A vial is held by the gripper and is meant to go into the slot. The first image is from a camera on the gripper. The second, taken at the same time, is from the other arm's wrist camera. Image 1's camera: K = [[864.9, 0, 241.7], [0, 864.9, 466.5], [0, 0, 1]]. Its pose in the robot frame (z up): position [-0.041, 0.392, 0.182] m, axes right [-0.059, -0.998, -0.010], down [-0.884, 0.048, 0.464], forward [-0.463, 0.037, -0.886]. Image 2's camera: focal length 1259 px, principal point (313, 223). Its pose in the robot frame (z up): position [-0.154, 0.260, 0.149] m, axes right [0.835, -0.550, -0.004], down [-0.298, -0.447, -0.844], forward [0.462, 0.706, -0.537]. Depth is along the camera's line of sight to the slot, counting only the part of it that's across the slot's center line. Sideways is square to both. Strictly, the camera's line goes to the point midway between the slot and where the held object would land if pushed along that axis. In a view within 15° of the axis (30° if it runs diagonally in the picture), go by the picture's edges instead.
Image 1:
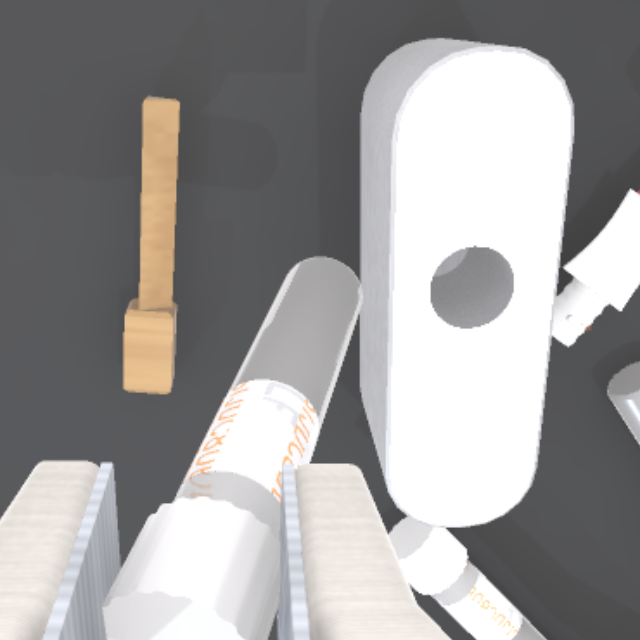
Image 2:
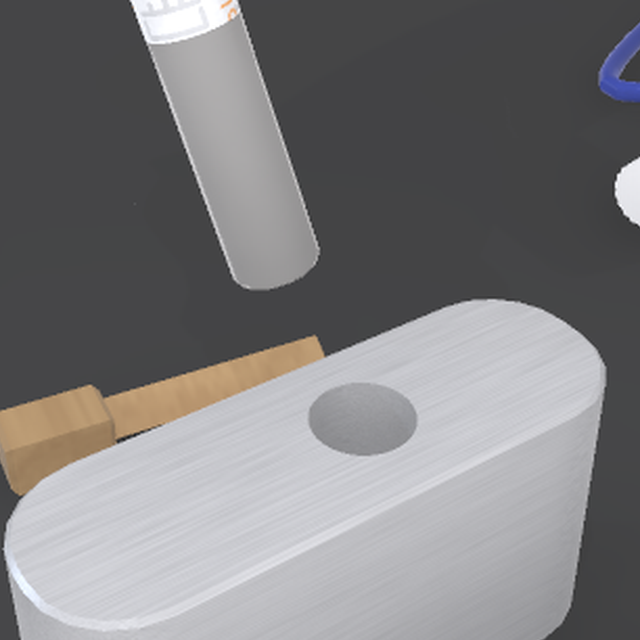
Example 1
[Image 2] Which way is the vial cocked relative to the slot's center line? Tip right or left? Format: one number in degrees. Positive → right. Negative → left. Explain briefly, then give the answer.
Tip at (278, 268)
30 mm back along its center line: (208, 68)
If it were straight, that would be at (273, 70)
The difference has a component of 67.2 px left
At about 7.91 px/mm, that's 67.2 / 7.91 = 8.5 mm
Its rear end leans asin(8.5 / 30) = 16° that way, so its tip points right
Final answer: 16

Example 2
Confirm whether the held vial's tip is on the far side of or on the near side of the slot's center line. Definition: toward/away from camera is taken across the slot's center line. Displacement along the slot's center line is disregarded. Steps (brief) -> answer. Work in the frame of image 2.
Image 2: tip at (278, 268), slot at (362, 417)
Image 1: tip at (323, 291), slot at (471, 288)
Let g be the gap along the axis, d the offset away from image 2's camera, and s the offset to the right in image 2
s ≈ -11.1 mm
In image 2 it looks 20.0 mm out along the axis: 0.75 g + 0.66 d + 0.03 s = 20.0
In image 1 it looks -13.9 mm out along the axis: 0.36 g - 0.89 d - 0.28 s = -13.9
Solving: g = 7.6 mm, d = 22.2 mm
Final answer: Far side

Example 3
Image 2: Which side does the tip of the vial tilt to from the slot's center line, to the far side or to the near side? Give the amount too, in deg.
Near side, 7°

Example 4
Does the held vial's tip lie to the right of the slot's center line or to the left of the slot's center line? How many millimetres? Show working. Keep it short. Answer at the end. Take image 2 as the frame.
Tip at (278, 268), slot at (362, 417)
Gap along the axis ≈ 7.6 mm
Pushed straight in, it lands at (279, 312)
Its miss has a component of 83.2 px left
Scale that way ≈ 7.5 px/mm
Offset = 83.2 / 7.5 = 11.1 mm
Final answer: Left, 11.1 mm
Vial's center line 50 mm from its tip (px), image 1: (240, 493)
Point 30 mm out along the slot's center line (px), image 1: (522, 351)
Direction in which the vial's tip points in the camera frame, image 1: [0.26, -0.60, 0.75]
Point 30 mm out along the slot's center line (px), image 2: (367, 216)
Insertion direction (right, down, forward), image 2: [0.00, 0.84, 0.54]
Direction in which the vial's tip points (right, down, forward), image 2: [0.29, 0.87, 0.41]
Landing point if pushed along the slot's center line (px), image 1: (320, 278)

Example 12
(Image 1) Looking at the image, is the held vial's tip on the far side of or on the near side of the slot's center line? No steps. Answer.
Near side

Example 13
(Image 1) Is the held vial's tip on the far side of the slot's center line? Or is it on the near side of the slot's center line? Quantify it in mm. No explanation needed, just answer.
Near side, 14.2 mm
